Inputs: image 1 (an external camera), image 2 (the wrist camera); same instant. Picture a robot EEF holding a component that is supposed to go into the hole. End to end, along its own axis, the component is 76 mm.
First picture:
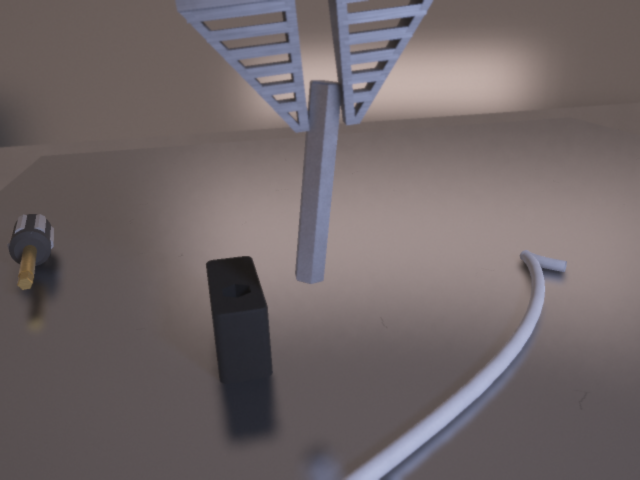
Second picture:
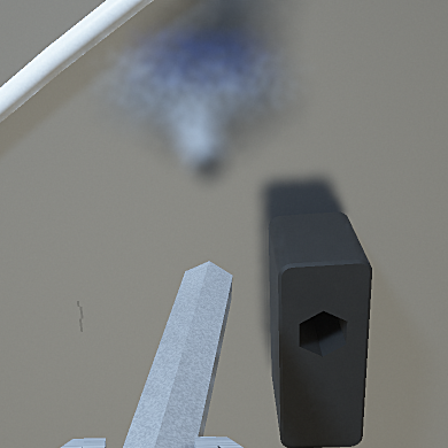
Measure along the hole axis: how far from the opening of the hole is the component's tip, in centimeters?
1.20 cm
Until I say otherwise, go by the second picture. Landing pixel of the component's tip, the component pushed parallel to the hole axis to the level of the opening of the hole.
[208, 262]
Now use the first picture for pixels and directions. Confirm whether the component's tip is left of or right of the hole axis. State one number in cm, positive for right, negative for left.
3.03
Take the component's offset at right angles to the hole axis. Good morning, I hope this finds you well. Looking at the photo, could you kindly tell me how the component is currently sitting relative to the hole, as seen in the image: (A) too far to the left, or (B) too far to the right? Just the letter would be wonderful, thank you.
B
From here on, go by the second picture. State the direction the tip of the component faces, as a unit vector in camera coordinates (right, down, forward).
[0.19, -0.48, 0.86]
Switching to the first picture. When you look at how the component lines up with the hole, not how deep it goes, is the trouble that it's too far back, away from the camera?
No
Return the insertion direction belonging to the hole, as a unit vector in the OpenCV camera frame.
[0.04, 0.93, 0.37]
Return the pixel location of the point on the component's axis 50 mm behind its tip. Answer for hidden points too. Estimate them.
[319, 154]
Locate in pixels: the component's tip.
[309, 278]
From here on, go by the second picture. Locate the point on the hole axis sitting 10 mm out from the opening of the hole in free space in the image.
[328, 355]
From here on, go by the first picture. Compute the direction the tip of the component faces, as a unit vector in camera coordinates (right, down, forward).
[-0.09, 0.93, 0.35]
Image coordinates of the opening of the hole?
[236, 290]
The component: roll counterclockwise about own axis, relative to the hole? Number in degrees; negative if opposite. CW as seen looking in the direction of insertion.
-6
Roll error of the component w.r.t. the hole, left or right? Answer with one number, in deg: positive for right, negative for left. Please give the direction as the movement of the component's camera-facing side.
-6
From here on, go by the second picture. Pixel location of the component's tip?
[208, 284]
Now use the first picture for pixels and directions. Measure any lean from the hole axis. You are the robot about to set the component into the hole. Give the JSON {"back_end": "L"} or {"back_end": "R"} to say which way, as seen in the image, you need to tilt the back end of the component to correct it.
{"back_end": "L"}
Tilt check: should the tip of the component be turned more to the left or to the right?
right
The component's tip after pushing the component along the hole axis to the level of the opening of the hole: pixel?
[310, 305]
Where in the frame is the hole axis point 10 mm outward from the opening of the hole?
[234, 269]
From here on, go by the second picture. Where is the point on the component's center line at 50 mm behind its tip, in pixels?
[171, 420]
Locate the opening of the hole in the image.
[323, 334]
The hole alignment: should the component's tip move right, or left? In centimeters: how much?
Right, 2.52 cm
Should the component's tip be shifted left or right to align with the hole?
Right
